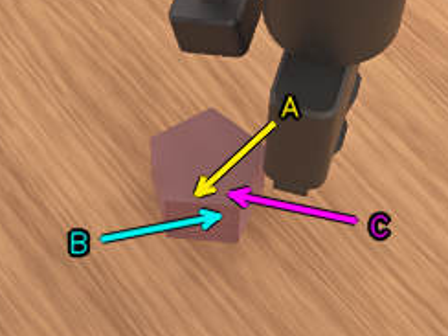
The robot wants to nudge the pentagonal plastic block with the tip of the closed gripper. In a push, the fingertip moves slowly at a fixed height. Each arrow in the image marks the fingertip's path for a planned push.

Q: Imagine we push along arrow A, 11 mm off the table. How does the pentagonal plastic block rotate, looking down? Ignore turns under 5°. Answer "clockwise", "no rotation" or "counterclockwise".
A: no rotation
